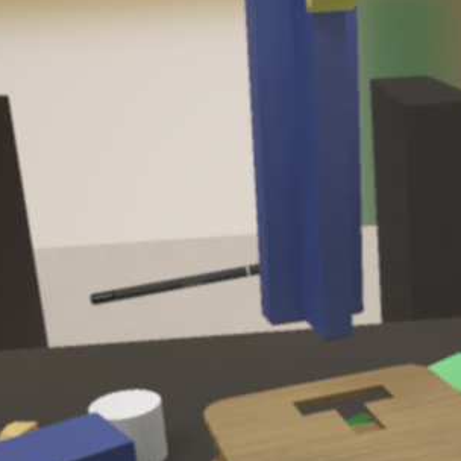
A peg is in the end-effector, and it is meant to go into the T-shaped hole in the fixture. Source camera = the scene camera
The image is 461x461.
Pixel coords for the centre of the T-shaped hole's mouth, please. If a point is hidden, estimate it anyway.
(353, 411)
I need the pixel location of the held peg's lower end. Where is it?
(322, 325)
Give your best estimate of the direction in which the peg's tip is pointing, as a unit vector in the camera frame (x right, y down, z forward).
[0.02, 0.96, 0.27]
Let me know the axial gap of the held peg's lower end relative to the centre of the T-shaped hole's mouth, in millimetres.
31.6 mm
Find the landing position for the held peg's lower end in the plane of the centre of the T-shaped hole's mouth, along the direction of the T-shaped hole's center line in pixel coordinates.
(328, 409)
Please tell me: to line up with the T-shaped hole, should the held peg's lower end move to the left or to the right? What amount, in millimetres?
right, 9.0 mm
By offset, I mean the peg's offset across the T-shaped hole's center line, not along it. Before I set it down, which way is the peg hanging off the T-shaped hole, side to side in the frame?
Left
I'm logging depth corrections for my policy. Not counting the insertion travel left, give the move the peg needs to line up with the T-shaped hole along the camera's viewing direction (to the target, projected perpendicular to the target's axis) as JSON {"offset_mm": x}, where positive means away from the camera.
{"offset_mm": -2.7}
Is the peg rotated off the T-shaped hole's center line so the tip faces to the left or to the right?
left
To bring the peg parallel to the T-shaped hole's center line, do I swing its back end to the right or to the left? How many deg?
left, 2°
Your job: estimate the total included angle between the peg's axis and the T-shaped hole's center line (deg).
2°
